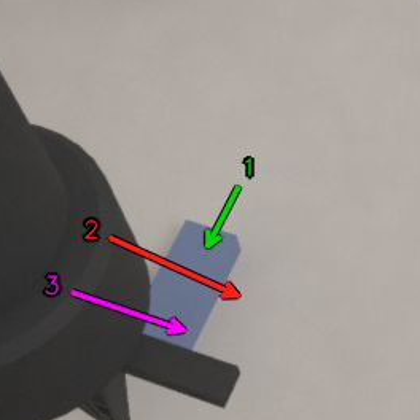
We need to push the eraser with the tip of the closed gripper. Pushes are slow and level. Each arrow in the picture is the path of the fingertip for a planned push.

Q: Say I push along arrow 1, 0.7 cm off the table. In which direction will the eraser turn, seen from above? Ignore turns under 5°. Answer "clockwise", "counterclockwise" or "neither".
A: neither
